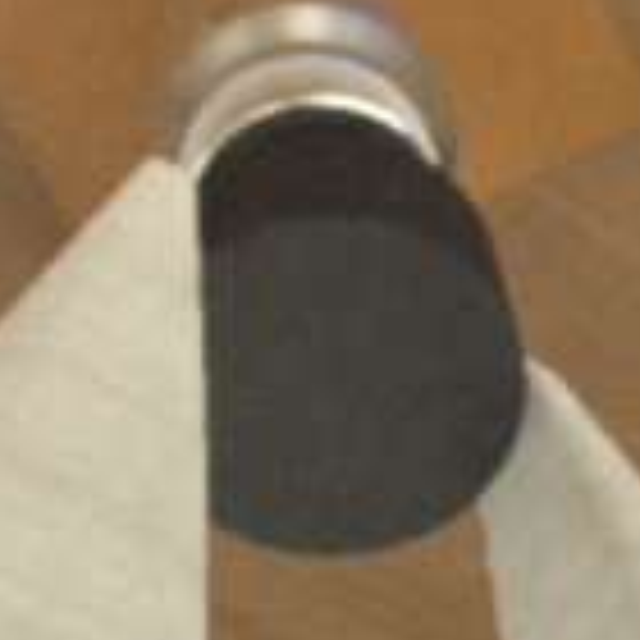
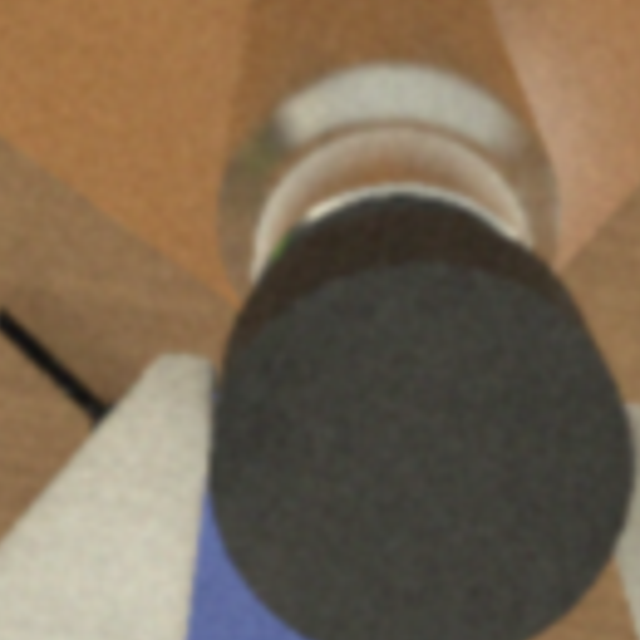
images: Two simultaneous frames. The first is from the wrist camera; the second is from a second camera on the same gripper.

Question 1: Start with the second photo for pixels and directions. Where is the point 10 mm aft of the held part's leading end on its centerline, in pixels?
(415, 436)
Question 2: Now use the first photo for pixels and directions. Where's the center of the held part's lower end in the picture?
(323, 288)
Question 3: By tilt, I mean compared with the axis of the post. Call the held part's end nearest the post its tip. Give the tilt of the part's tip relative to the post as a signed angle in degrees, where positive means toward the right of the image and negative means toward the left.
+4°
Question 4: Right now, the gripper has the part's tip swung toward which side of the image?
Right
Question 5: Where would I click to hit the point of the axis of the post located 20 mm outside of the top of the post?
(333, 317)
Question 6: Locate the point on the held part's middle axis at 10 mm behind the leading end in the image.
(326, 348)
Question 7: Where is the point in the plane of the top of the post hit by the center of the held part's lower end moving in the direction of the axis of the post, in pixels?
(313, 233)
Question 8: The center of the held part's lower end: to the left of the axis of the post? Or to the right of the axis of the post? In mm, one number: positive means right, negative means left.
0
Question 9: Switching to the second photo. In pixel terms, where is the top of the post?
(399, 326)
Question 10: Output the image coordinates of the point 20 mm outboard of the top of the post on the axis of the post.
(410, 434)
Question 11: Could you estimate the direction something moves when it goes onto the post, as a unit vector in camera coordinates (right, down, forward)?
[0.00, -0.26, 0.97]
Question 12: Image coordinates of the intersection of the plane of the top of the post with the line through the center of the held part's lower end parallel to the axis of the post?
(401, 322)
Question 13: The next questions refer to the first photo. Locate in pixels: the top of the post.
(316, 231)
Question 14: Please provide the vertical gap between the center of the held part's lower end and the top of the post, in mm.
13
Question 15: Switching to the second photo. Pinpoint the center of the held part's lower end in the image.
(408, 390)
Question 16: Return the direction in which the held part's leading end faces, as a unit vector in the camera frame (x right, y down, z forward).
[0.00, -0.14, 0.99]
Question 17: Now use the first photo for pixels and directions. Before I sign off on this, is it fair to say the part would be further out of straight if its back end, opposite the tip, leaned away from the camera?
Yes
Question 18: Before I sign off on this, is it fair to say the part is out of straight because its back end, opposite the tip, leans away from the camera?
Yes
